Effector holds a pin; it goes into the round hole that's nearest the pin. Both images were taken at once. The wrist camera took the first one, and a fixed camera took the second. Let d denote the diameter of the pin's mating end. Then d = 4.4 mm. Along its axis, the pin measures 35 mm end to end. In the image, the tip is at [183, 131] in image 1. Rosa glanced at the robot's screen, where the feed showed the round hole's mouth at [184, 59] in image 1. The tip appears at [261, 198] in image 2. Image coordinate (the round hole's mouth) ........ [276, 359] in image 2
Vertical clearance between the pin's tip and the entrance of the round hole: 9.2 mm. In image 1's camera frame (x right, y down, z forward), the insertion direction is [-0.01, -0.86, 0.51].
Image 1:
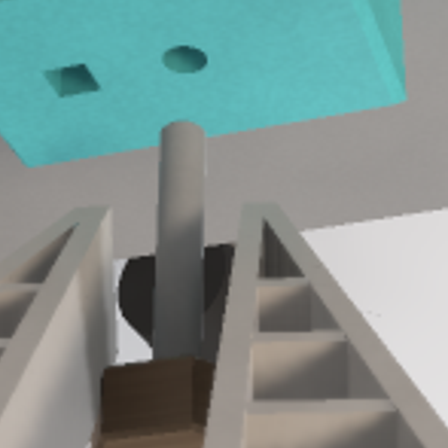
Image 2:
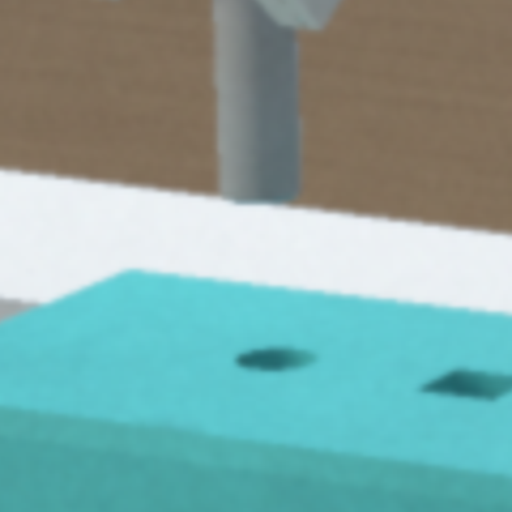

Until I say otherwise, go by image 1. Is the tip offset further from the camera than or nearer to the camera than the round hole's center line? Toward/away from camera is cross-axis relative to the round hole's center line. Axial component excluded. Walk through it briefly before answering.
Image 1: tip at [183, 131], round hole at [184, 59]
Image 2: tip at [261, 198], round hole at [276, 359]
Let g be the gap along the axis, d the offset away from image 1's camera, and s the offset to the right in image 1
s ≈ 0.0 mm
In image 1 it looks 6.9 mm out along the axis: 0.8 g + 0.6 d = 6.9
In image 2 it looks -0.6 mm across the axis (right is positive): 0.78 d - 0.62 s = -0.6
Solving: g = 9.2 mm, d = -0.8 mm
So: nearer
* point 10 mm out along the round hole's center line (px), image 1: [182, 142]
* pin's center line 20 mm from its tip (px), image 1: [178, 312]
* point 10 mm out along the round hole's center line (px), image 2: [271, 181]
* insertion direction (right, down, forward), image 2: [0.02, 0.98, 0.19]
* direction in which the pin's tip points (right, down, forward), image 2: [0.02, 0.98, 0.19]
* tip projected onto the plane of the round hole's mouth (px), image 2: [266, 361]
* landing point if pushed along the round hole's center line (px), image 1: [185, 55]
